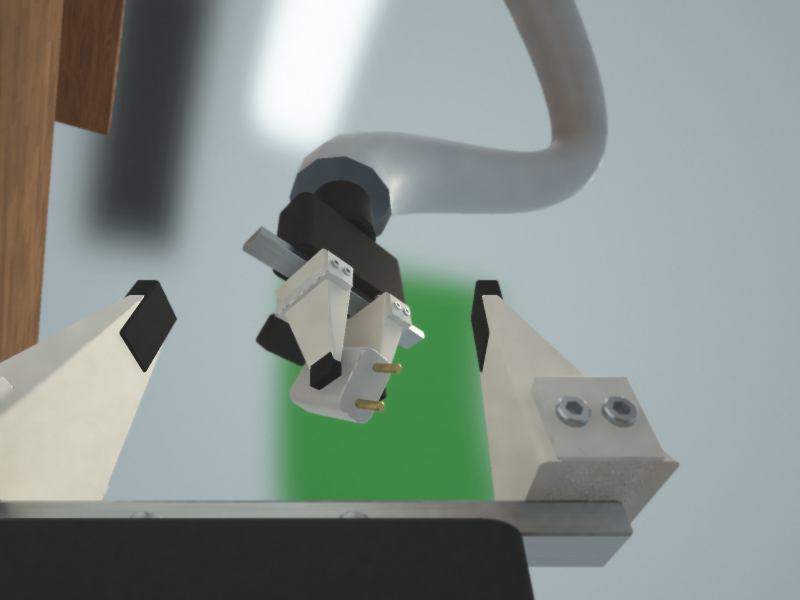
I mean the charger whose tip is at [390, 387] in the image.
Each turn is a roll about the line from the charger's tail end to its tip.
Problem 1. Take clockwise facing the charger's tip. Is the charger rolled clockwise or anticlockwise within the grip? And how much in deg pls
9° clockwise
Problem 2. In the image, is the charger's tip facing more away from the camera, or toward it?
Toward
